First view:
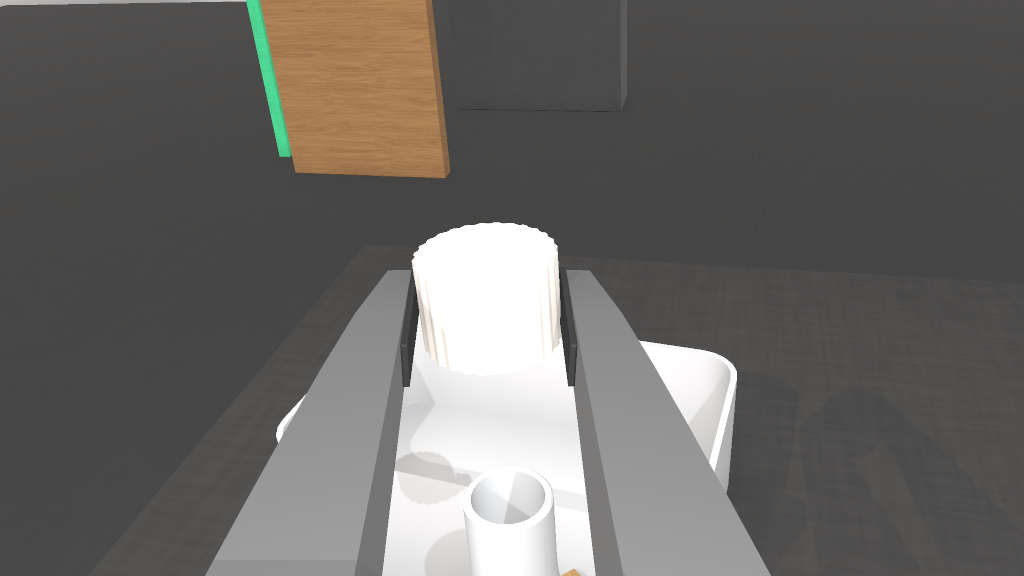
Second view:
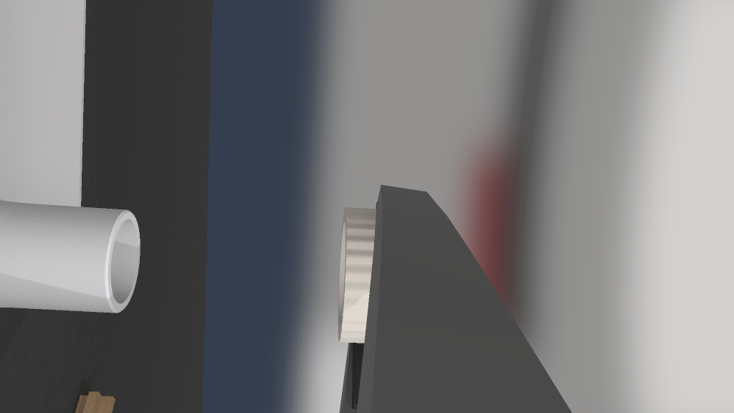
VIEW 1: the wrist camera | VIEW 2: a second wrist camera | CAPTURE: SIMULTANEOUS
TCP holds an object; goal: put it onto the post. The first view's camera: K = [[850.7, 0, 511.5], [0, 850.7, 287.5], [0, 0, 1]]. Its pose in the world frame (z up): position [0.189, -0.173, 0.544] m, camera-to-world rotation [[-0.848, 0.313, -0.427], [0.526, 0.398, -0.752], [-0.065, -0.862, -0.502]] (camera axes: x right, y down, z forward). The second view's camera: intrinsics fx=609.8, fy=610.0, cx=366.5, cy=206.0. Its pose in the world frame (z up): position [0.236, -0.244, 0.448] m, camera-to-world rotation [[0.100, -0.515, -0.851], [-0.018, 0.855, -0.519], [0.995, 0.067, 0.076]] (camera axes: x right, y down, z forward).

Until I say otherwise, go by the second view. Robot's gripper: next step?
It's lined up and straight, so guide it straight on.
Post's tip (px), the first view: (507, 496)
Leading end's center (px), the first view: (493, 335)
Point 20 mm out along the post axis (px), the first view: (501, 425)
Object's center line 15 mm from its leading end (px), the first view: (486, 267)
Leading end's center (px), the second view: (341, 273)
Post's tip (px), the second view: (125, 261)
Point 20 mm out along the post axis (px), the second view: (228, 267)
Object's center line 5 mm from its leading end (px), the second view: (366, 274)
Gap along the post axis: 43 mm
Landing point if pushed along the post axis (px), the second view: (125, 261)
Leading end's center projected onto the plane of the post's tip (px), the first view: (507, 496)
